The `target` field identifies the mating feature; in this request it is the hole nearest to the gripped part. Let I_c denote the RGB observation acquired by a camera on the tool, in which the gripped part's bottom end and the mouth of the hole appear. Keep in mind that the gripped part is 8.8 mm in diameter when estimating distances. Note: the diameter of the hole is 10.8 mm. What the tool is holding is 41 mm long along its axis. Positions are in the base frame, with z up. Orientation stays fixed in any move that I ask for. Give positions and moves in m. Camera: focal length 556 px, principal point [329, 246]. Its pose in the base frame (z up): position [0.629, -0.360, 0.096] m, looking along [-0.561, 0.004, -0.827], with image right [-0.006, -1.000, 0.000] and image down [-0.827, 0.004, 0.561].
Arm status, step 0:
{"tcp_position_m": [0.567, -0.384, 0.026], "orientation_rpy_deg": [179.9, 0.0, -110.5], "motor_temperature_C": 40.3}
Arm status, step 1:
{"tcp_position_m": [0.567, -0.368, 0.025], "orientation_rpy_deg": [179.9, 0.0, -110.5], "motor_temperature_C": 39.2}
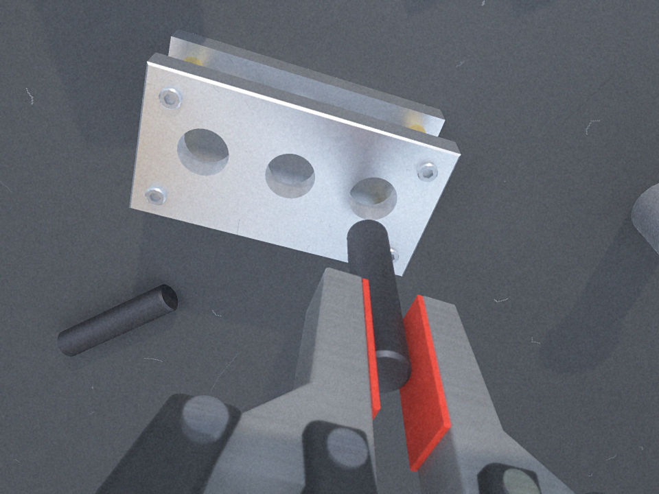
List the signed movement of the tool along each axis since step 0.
[0.000, 0.016, -0.001]
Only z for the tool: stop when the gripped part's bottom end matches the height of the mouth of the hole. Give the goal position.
[0.567, -0.368, 0.017]
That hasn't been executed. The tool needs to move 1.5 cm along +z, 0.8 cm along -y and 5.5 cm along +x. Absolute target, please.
[0.622, -0.376, 0.040]
